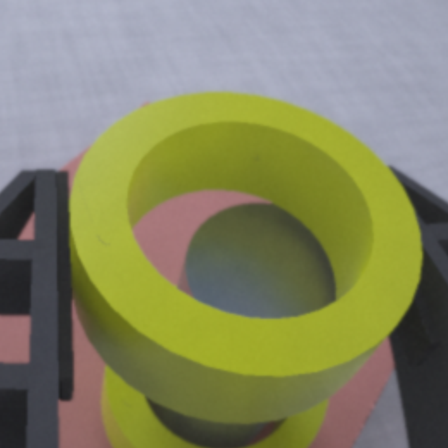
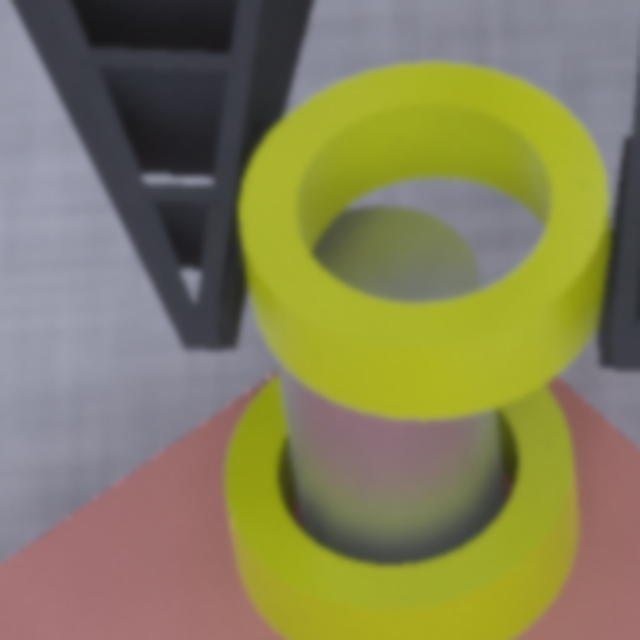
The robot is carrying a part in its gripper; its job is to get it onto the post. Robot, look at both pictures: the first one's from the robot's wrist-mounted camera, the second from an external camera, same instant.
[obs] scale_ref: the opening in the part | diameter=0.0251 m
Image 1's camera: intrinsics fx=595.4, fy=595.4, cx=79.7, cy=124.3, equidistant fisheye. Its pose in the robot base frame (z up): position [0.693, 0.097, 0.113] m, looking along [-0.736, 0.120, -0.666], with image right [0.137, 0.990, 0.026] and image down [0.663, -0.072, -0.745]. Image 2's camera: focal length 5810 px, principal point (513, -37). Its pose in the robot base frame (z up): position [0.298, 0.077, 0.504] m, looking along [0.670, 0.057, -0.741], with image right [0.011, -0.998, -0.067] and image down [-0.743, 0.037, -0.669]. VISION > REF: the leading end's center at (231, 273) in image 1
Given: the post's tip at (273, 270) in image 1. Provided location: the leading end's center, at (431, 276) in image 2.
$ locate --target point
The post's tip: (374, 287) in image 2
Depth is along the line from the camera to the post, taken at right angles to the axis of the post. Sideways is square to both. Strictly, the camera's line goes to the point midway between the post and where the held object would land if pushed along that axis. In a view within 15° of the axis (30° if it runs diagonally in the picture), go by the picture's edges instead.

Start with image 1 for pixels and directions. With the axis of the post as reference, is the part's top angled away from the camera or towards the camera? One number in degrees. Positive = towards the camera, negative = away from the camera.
0

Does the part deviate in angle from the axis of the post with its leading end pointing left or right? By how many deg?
Right, 1°

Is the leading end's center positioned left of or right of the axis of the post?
Left

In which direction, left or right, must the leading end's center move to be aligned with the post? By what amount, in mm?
Right, 4 mm

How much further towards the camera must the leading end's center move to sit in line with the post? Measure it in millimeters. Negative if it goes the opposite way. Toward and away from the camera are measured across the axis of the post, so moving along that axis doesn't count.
-4

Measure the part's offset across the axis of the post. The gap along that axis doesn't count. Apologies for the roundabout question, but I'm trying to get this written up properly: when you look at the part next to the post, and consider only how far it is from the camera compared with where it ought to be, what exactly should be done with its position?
Move it farther from the camera

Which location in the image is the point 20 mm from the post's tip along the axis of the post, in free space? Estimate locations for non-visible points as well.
(328, 146)

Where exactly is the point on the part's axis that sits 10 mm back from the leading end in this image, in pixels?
(251, 216)

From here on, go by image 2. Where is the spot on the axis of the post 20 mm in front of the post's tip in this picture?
(356, 157)

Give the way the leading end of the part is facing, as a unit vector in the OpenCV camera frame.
[0.05, 0.67, 0.74]

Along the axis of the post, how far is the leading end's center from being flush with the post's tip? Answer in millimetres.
1 mm

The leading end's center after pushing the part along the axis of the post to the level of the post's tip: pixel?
(432, 284)

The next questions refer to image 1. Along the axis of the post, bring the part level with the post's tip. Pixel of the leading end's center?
(228, 279)

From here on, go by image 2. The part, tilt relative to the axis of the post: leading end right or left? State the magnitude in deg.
Left, 1°
